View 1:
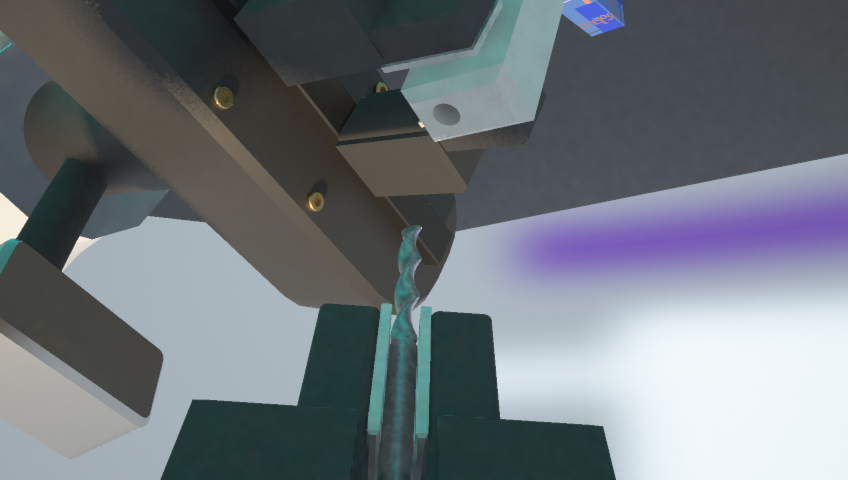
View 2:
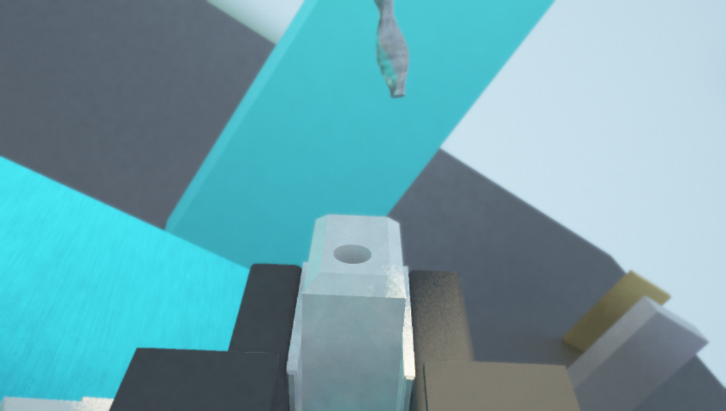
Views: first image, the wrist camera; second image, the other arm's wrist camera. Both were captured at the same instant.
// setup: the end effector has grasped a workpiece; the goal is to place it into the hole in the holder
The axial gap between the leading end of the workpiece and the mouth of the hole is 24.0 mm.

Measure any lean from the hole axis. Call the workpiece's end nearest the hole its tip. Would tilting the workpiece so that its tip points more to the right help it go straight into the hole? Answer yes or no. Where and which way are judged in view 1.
yes
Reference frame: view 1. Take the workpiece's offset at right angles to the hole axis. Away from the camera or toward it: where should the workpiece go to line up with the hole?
Toward it
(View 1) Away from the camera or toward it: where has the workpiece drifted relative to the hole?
Away from it
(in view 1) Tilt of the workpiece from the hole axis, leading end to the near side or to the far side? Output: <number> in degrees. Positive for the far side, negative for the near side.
23
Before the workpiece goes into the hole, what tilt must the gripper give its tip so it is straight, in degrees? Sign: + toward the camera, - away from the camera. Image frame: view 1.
+23°
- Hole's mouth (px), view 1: [446, 114]
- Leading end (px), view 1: [411, 230]
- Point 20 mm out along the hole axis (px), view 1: [417, 193]
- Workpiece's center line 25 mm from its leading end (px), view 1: [405, 322]
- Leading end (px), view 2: [398, 96]
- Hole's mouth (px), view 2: [352, 253]
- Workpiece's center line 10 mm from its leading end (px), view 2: [386, 13]
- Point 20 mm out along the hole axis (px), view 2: [358, 119]
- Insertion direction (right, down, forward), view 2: [-0.04, 0.90, 0.43]
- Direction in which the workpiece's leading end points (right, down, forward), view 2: [0.14, 0.99, 0.06]
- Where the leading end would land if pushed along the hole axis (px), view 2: [386, 265]
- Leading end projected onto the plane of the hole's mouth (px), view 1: [445, 135]
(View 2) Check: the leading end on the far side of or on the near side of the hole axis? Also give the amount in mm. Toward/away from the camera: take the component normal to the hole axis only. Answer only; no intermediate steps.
3 mm to the near side
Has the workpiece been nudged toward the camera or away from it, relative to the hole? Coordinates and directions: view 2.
Toward it
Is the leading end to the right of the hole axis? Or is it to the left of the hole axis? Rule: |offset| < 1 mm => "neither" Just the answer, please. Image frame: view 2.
Right
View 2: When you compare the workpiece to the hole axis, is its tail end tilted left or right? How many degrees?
11° left
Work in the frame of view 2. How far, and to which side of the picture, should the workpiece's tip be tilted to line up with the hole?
11° to the left
